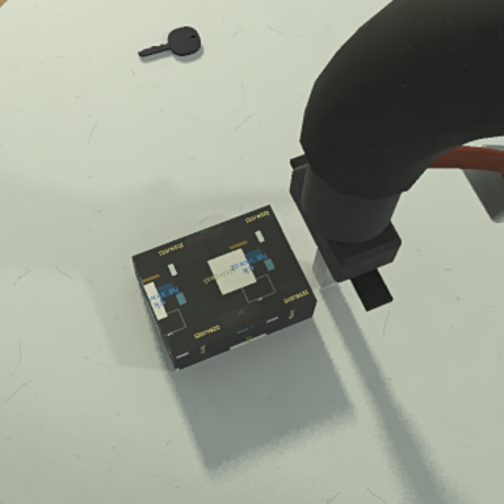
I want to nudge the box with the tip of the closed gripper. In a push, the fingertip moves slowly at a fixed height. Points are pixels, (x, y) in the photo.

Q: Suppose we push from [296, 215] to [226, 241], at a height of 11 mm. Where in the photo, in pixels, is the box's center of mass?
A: [223, 287]

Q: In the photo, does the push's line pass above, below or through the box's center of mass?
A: Above it

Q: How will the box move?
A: It slides, and turns counterclockwise by about 20° (seen from above).
